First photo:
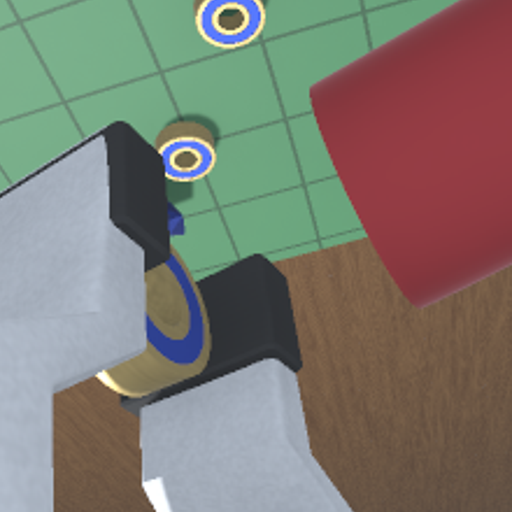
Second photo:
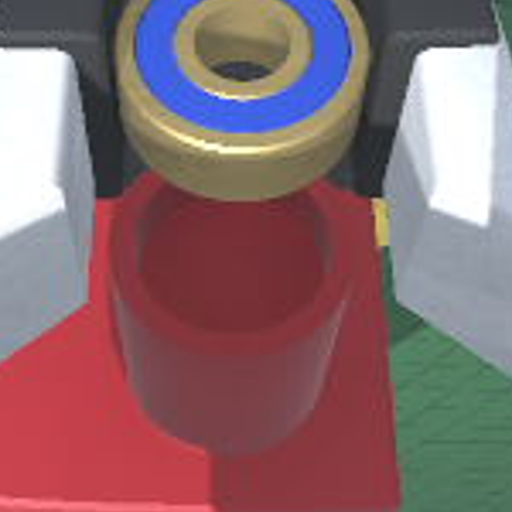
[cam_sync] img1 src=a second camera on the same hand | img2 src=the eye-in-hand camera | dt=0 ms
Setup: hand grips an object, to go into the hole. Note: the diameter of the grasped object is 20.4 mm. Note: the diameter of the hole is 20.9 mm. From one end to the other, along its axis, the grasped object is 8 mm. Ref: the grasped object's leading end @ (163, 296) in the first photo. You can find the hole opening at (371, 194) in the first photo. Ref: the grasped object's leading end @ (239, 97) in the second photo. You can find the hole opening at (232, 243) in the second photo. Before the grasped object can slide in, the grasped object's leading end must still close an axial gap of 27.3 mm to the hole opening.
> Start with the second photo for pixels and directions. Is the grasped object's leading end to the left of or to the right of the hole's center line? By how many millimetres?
0 mm

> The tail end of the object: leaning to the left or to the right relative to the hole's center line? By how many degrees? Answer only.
0°
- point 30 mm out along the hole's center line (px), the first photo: (144, 305)
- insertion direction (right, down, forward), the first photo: [0.78, -0.46, -0.43]
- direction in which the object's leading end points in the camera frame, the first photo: [0.78, -0.46, -0.43]
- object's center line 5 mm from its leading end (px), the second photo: (241, 62)
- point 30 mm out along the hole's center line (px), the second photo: (241, 79)
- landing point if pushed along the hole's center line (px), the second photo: (232, 242)
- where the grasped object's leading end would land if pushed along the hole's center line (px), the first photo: (371, 194)
